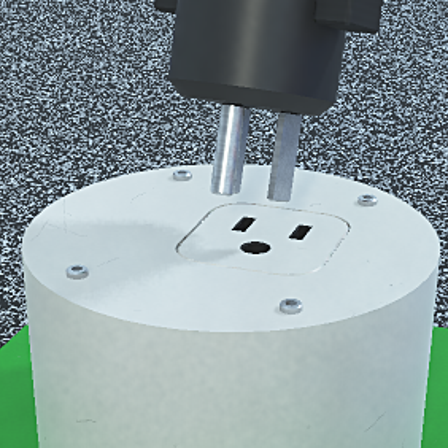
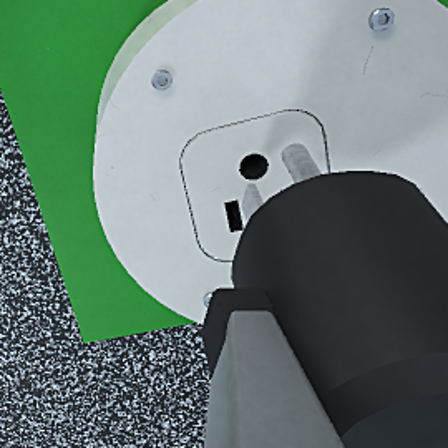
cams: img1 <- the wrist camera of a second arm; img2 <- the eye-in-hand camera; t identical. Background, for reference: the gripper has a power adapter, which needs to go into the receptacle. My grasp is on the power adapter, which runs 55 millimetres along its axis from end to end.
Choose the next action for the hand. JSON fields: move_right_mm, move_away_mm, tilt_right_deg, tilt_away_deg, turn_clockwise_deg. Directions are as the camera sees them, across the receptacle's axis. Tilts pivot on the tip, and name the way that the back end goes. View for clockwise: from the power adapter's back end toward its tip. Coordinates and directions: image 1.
{"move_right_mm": 5.5, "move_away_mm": 5.6, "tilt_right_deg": -7, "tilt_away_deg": -19, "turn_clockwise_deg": -17}
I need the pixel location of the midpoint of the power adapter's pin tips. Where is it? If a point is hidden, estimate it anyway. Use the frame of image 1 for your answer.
(238, 196)
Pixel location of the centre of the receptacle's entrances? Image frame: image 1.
(264, 237)
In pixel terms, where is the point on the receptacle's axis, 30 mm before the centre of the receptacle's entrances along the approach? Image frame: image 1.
(267, 95)
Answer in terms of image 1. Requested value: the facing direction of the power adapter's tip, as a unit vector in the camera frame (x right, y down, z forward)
[-0.13, 0.96, 0.25]
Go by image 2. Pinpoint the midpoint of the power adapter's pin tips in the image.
(284, 175)
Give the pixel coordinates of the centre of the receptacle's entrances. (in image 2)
(258, 190)
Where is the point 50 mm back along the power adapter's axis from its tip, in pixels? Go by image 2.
(411, 414)
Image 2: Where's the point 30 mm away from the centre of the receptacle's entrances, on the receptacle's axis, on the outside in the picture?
(303, 250)
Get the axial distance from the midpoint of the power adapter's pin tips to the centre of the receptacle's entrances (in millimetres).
11.2 mm
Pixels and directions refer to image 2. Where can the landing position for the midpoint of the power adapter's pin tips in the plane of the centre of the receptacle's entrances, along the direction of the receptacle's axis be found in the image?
(268, 158)
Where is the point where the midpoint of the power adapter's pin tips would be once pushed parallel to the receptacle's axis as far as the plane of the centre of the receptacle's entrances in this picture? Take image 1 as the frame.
(238, 247)
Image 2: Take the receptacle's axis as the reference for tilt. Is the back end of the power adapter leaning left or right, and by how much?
Right, 5°
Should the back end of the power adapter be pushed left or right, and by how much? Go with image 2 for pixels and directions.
Left, 5°
